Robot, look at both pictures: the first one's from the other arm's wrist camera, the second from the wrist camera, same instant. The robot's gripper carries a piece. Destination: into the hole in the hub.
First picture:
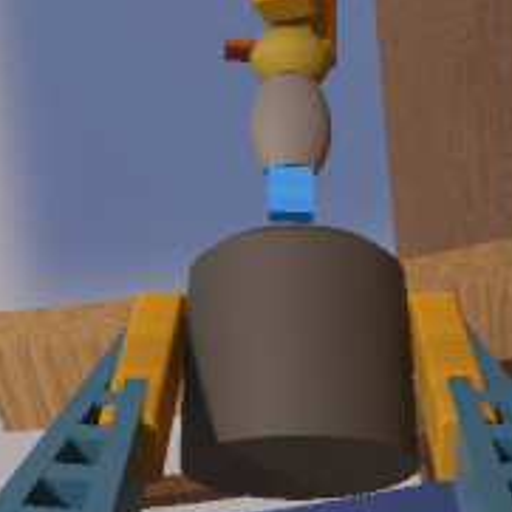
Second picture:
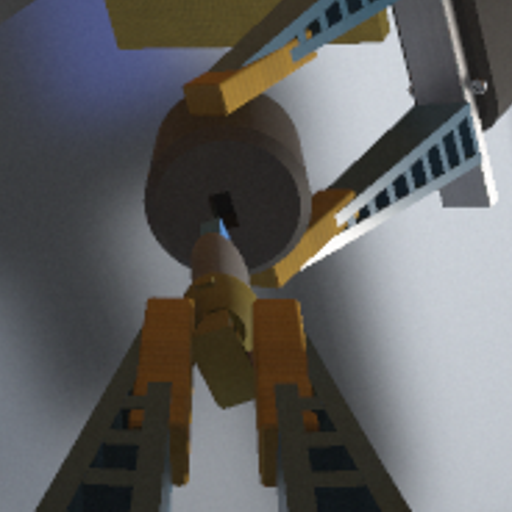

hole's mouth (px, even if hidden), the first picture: [293, 272]
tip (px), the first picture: [290, 217]
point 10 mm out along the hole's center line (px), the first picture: [293, 220]
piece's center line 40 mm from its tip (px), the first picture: [291, 36]
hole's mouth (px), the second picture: [223, 211]
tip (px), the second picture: [217, 236]
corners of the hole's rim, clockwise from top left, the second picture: [207, 196], [228, 190], [239, 226], [218, 231]
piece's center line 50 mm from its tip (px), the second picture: [225, 361]
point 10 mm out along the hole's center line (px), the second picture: [223, 230]
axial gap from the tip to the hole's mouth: 11.5 mm
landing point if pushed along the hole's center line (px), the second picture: [218, 214]
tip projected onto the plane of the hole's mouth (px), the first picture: [291, 275]
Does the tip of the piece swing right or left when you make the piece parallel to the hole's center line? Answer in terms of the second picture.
right
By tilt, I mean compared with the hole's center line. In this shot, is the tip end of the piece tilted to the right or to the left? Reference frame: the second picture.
It's tilted to the left.
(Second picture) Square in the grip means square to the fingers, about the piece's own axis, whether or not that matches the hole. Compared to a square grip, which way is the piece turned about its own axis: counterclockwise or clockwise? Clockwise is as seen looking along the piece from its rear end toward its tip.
counterclockwise
